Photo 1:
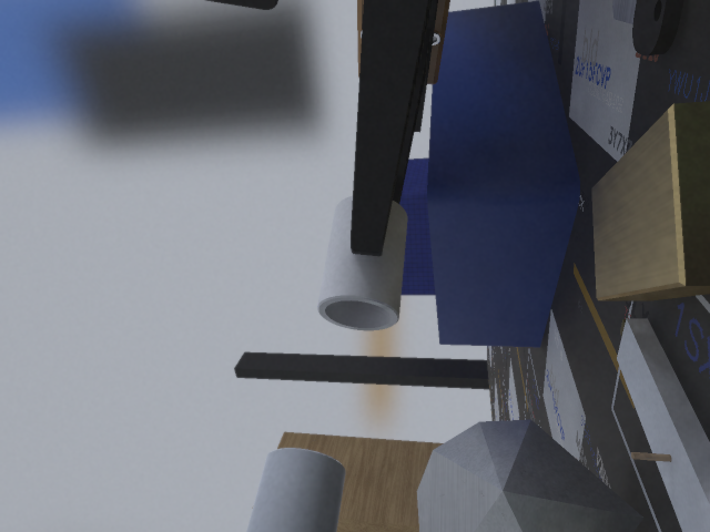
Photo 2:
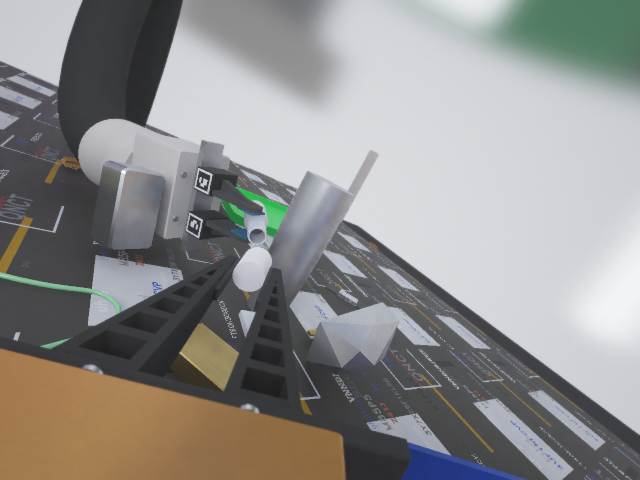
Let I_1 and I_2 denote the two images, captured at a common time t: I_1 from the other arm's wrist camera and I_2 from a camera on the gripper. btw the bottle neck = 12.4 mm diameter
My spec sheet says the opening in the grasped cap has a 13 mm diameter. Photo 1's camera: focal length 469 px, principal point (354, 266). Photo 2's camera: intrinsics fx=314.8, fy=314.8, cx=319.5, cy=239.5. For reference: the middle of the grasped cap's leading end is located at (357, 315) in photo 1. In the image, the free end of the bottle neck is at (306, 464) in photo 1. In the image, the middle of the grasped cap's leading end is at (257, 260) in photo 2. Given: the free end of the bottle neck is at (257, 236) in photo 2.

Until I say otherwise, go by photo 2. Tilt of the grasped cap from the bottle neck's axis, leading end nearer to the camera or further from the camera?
further
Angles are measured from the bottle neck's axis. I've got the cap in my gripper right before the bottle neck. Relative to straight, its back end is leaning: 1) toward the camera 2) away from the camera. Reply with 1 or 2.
1
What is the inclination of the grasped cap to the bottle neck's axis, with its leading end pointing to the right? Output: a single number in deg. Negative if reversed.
12
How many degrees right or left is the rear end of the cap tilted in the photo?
12° left.
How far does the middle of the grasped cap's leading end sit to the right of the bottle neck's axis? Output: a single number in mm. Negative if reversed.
-1.0
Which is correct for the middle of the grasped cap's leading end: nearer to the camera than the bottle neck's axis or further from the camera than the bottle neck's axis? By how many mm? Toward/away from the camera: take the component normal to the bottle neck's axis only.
further, 3.8 mm
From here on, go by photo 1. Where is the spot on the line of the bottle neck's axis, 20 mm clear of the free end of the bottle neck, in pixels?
(329, 353)
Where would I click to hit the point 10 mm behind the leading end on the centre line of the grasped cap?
(363, 270)
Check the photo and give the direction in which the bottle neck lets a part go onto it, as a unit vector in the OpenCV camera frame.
[-0.14, 0.73, -0.67]
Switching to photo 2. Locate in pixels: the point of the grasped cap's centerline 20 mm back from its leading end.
(250, 274)
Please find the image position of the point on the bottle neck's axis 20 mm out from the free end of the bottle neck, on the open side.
(258, 247)
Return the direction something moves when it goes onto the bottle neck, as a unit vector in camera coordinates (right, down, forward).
[-0.21, -0.35, 0.91]
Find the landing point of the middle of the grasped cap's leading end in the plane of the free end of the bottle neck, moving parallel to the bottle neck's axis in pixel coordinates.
(256, 241)
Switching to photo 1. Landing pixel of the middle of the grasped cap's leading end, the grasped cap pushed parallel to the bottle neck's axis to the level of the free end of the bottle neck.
(331, 468)
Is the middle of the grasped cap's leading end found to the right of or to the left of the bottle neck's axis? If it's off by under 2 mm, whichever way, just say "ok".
right
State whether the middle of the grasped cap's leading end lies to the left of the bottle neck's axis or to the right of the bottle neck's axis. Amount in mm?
right, 3.9 mm
